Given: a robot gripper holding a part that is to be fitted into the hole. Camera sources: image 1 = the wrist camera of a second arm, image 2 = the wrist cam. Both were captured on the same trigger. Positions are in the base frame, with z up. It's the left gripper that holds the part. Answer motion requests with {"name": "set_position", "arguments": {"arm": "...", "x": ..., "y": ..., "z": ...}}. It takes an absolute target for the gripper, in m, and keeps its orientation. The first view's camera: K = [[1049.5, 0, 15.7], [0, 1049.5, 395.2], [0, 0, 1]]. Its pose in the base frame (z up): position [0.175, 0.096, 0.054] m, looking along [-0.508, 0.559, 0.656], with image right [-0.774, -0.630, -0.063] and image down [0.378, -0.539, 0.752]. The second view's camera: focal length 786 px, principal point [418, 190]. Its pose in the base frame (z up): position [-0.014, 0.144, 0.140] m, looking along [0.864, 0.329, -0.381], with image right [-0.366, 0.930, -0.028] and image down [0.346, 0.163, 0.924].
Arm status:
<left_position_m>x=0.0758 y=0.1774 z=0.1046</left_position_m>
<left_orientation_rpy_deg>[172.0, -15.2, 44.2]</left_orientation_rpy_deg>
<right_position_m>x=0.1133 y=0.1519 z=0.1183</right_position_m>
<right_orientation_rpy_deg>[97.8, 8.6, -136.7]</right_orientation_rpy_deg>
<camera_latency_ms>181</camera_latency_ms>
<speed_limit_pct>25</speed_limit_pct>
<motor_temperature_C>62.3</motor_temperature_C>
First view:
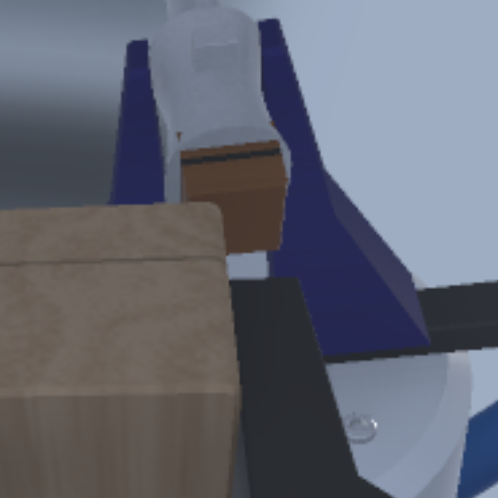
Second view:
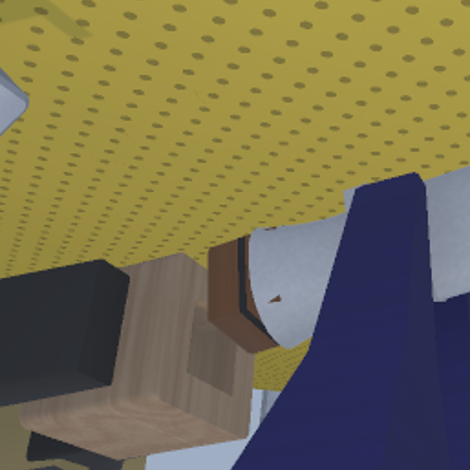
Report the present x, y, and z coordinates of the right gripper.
x=0.1133 y=0.1519 z=0.1183

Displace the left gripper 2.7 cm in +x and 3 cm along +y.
{"name": "set_position", "arguments": {"arm": "left", "x": 0.1028, "y": 0.2074, "z": 0.1046}}
